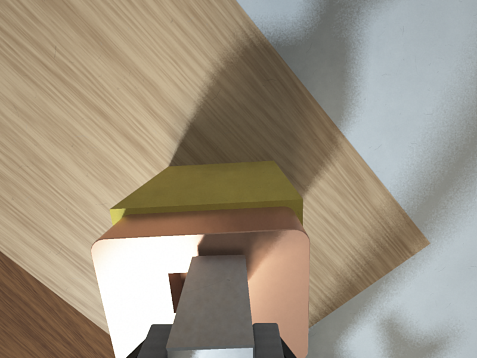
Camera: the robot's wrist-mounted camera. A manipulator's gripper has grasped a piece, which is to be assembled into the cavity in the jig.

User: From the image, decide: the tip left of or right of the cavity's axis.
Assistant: Right
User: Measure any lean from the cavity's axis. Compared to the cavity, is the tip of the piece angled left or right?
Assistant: Left.
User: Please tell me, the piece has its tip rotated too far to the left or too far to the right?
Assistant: Too far to the left.
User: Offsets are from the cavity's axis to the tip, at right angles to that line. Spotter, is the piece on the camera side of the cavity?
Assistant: Yes
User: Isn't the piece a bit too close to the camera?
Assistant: Yes
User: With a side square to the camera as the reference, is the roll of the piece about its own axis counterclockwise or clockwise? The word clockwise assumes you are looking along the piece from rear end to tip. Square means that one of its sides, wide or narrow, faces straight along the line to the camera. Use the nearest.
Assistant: Counterclockwise
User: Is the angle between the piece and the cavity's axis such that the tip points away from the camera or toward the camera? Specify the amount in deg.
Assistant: 1° away
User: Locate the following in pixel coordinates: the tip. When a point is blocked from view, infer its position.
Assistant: [219, 272]
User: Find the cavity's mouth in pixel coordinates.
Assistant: [199, 292]
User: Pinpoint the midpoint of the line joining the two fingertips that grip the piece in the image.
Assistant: [215, 339]
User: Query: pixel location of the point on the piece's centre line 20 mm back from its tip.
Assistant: [216, 309]
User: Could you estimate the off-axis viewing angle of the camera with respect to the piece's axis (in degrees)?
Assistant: 35
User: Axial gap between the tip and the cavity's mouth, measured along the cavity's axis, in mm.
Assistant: 2.6 mm
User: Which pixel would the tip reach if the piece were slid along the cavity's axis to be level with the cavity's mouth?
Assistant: [219, 269]
